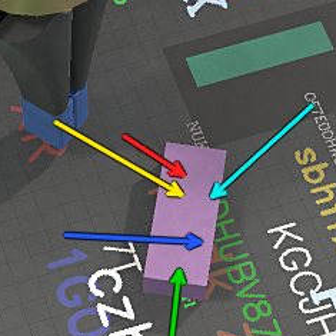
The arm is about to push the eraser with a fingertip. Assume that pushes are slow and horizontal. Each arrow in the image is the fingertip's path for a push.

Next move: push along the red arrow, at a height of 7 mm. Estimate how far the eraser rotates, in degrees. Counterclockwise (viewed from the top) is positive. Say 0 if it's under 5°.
-26
